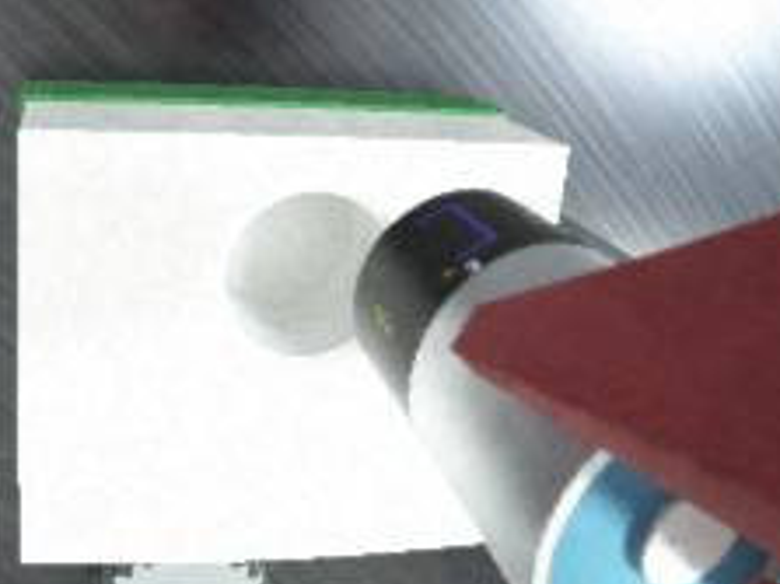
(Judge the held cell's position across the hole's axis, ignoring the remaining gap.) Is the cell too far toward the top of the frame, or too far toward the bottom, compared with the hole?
Too far toward the top
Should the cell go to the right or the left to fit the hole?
It should go to the left.
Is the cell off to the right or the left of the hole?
It's off to the right.
